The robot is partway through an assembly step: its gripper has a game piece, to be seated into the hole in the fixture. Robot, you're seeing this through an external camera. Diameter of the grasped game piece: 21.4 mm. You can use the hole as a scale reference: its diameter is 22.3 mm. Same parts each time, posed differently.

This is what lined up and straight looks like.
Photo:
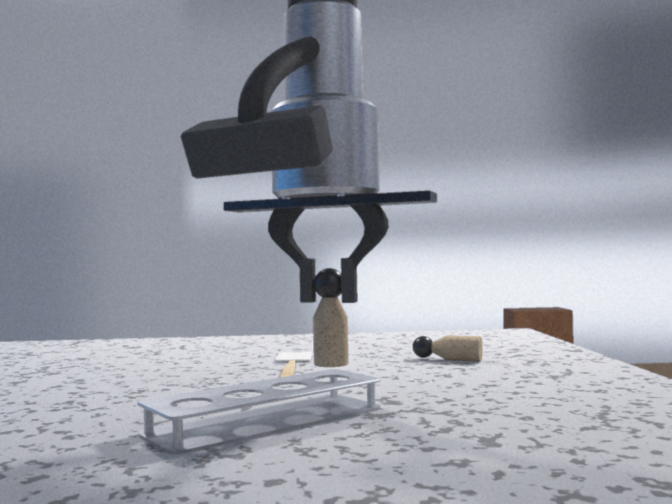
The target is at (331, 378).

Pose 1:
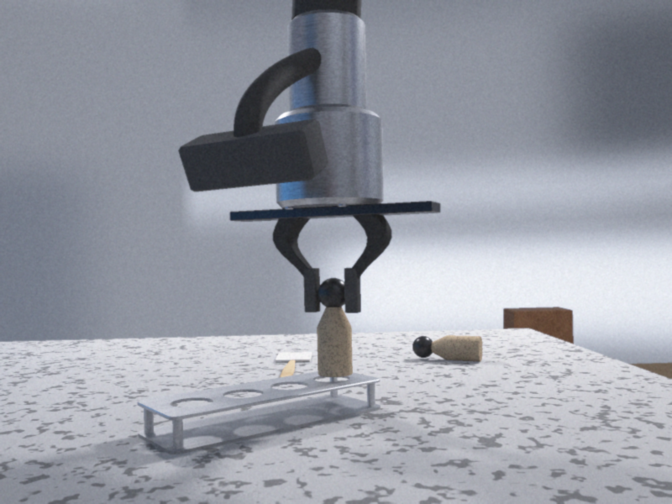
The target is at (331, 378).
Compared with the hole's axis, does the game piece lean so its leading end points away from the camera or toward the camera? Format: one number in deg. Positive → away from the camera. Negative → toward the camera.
0
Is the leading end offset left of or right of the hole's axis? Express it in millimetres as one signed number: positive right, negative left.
2
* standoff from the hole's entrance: 2 mm

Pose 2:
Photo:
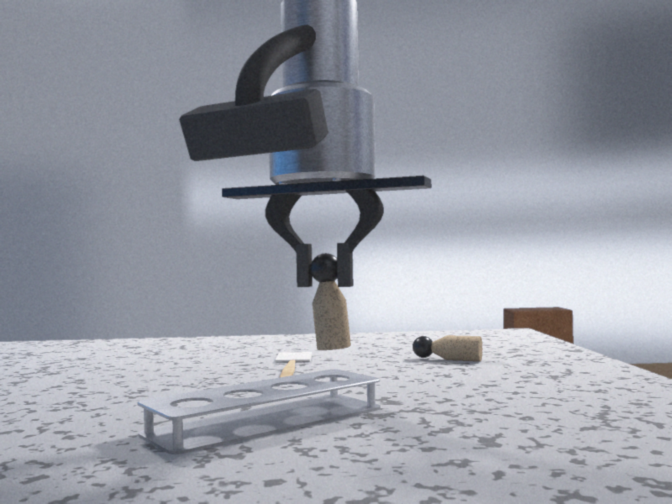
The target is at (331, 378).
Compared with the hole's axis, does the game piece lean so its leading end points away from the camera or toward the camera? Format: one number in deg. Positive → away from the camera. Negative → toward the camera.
-2
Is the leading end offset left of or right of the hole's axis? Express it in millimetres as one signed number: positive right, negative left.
2
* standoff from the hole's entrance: 18 mm

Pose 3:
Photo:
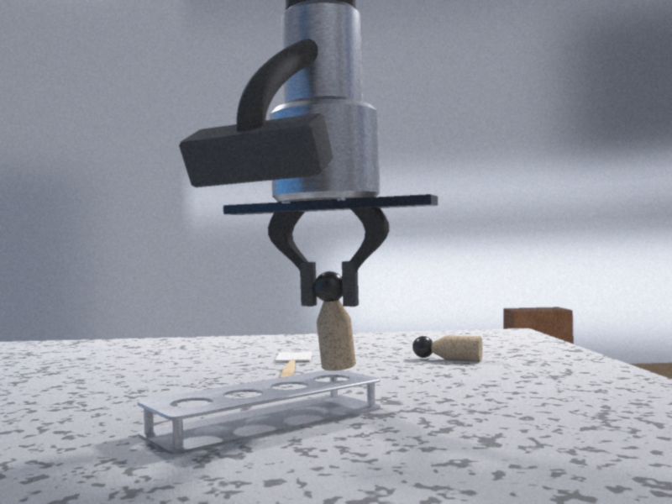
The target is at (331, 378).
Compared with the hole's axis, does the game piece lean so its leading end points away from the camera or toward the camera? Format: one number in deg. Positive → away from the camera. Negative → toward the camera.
5
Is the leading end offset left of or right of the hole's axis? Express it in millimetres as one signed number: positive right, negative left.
5
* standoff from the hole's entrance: 7 mm

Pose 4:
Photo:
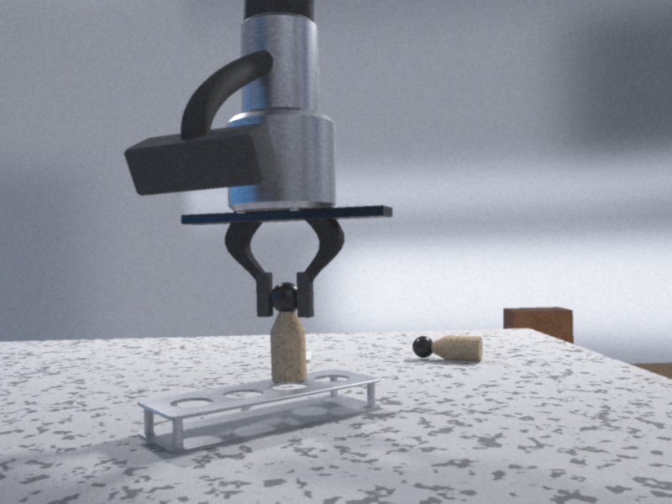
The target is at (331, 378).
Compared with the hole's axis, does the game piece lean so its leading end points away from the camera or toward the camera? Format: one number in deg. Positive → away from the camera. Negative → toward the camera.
-2
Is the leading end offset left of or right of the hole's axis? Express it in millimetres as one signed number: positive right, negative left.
-26
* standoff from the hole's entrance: 1 mm

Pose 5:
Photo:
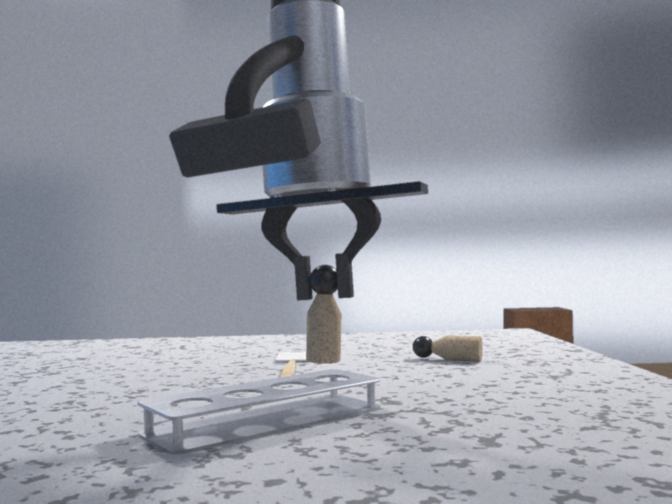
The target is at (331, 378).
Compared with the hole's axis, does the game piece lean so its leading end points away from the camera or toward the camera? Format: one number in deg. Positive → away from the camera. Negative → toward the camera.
1
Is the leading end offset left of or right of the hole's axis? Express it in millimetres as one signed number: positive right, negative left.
-5
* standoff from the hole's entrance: 11 mm

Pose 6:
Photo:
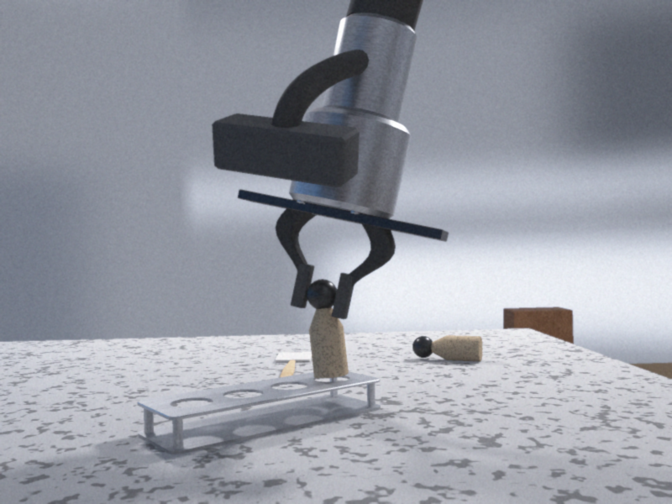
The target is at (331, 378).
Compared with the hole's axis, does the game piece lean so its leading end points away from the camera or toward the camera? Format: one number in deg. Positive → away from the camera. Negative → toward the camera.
-2
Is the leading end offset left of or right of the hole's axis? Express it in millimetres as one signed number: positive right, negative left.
0
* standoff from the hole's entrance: 2 mm

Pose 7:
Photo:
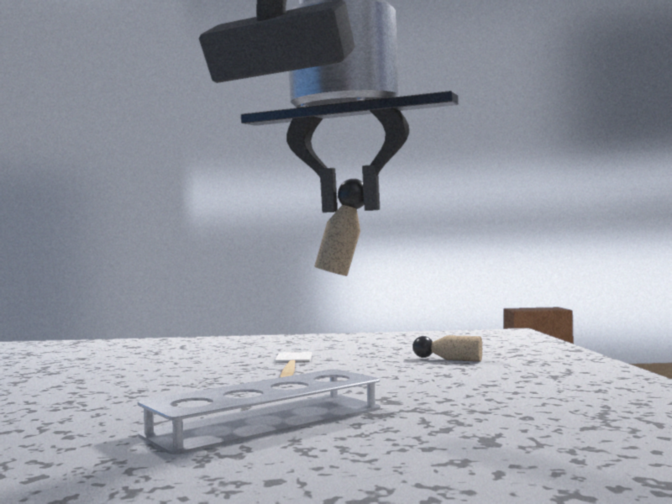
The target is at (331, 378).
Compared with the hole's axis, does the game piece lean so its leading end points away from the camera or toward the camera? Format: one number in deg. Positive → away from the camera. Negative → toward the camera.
1
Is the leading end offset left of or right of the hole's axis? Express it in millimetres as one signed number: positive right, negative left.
1
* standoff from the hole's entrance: 65 mm
